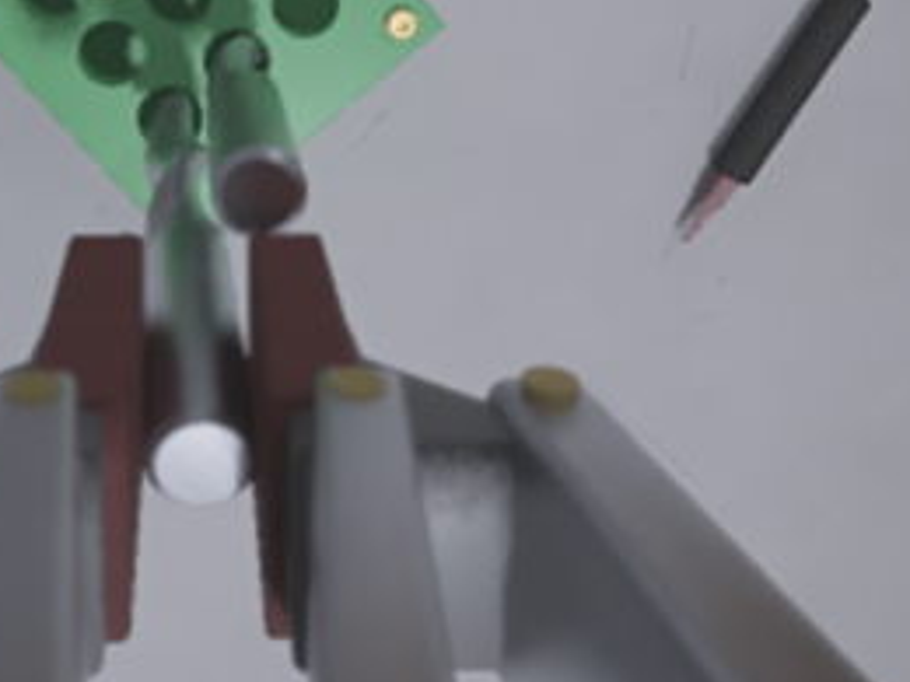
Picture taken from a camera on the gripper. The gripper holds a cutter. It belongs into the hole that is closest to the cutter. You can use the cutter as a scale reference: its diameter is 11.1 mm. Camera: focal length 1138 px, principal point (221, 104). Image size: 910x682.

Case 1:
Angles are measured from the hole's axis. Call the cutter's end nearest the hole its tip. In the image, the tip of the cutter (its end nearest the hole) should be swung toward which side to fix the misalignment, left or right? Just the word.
right
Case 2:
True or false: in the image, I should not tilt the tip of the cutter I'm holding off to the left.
True
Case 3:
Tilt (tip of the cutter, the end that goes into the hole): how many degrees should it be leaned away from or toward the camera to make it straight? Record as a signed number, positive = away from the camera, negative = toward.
5°
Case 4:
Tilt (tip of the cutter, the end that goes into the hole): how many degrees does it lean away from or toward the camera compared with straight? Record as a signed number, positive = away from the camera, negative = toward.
-5°
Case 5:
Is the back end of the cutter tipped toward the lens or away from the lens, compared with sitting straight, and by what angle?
Away from the lens, 5°
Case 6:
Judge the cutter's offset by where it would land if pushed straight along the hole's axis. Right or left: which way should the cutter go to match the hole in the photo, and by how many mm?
Left, 1 mm
